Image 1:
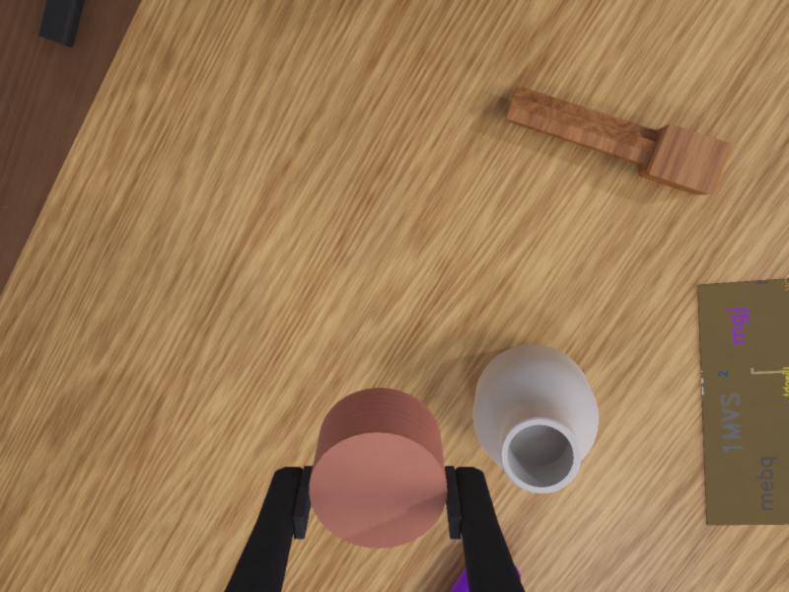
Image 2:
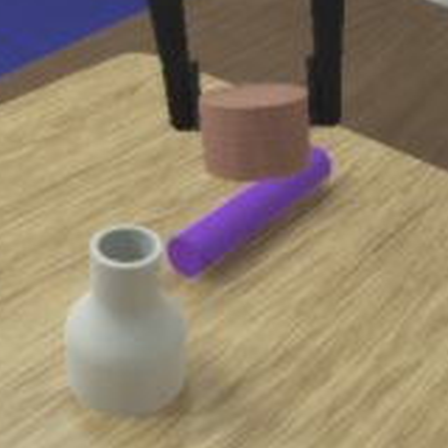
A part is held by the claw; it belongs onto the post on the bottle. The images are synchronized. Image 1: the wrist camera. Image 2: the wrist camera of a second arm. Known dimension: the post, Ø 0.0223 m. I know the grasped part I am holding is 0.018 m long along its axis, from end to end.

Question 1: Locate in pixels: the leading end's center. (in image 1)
(380, 441)
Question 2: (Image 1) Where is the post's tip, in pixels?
(540, 456)
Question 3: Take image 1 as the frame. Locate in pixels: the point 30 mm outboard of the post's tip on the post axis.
(546, 502)
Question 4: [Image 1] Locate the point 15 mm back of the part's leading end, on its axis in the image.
(378, 482)
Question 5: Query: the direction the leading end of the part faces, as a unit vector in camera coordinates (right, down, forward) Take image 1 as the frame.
[0.00, -0.35, 0.94]
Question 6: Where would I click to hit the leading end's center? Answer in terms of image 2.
(257, 165)
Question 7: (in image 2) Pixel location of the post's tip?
(126, 245)
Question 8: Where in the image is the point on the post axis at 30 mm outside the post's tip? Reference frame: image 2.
(126, 160)
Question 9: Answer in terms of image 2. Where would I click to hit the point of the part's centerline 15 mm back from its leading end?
(253, 107)
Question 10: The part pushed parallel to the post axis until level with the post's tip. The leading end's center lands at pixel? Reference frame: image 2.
(243, 298)
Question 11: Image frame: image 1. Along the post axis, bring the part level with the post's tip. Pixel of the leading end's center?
(407, 388)
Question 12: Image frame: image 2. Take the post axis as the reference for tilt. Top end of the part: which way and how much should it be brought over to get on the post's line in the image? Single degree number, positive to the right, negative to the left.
7°
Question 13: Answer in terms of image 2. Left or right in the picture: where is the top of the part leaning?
Left
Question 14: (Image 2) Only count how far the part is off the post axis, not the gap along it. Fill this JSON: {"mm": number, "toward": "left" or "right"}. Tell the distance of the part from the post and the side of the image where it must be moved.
{"mm": 35.2, "toward": "left"}
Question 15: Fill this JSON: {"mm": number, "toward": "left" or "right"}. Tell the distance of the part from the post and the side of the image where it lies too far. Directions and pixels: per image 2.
{"mm": 35.2, "toward": "right"}
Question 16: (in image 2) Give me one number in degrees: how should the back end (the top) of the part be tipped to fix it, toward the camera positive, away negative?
+14°
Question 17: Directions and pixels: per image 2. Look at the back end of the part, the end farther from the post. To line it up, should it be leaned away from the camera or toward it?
Toward it
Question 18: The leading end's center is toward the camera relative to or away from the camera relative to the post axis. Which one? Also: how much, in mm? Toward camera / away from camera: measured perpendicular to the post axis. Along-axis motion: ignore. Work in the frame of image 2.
Toward, 22.2 mm
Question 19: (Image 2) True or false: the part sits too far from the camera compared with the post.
False
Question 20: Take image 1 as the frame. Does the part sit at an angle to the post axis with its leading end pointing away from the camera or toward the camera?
Toward
